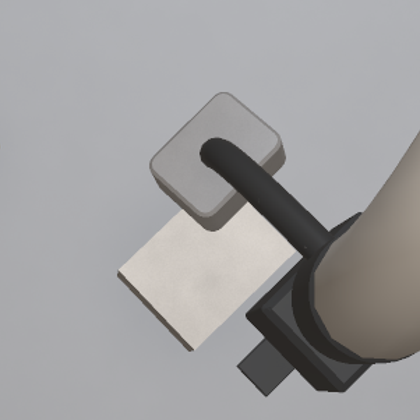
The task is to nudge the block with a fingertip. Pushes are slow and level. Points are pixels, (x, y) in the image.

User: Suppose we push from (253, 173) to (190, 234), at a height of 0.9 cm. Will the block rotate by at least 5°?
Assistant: Yes
